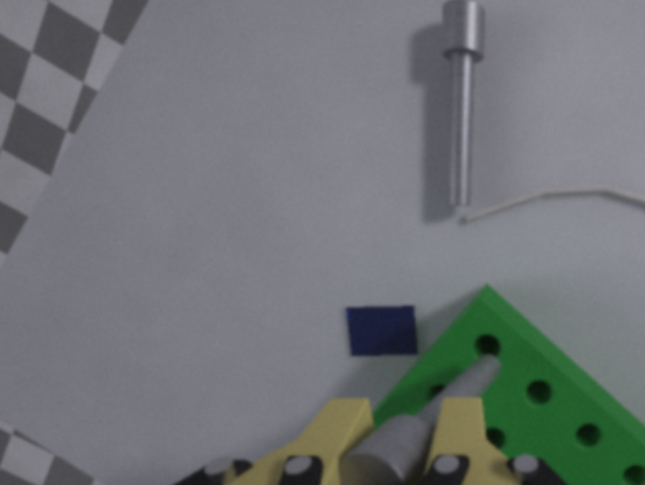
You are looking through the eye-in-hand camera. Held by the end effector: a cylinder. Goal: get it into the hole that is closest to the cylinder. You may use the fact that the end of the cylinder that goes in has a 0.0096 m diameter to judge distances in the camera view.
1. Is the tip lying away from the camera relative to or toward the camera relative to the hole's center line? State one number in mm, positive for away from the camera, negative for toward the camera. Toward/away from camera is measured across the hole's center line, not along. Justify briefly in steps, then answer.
Tip at x=488, y=366, hole at x=486, y=348
Gap along the axis ≈ 9.9 mm
Pushed straight in, it lands at x=489, y=358
Its miss has a component of 9.1 px away from the camera
Scale that way ≈ 2.49 px/mm
Offset = 9.1 / 2.49 = 3.7 mm
Answer: 3.7
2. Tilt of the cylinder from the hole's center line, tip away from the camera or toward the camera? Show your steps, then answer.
Tip at x=488, y=366
50 mm back along its center line: x=425, y=431
If it were straight, that would be at x=475, y=430
The difference has a component of 14.4 px away from the camera
At about 3.62 px/mm, that's 14.4 / 3.62 = 4.0 mm
Its back end leans asin(4.0 / 50) = 5° that way, so its tip points toward the camera
Answer: toward
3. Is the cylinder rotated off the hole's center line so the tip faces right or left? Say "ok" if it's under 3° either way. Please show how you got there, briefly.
Tip at x=488, y=366
50 mm back along its center line: x=425, y=431
If it were straight, that would be at x=475, y=430
The difference has a component of 48.9 px left
At about 3.97 px/mm, that's 48.9 / 3.97 = 12.3 mm
Its back end leans asin(12.3 / 50) = 14° that way, so its tip points right
Answer: right
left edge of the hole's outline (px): x=473, y=345
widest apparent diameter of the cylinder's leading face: 26 px
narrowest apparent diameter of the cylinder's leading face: 23 px
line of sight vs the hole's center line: 17°
